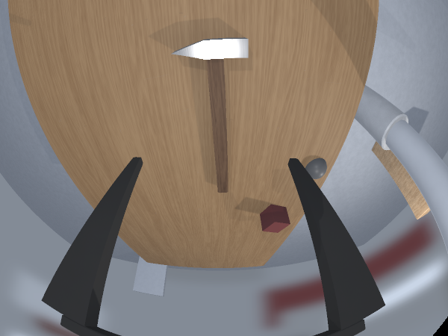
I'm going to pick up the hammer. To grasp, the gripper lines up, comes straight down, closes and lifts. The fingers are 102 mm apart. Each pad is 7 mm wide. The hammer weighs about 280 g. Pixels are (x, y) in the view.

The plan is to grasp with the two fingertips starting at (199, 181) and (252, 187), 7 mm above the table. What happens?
It swings in the fingers, since they grip too far from its center of mass.
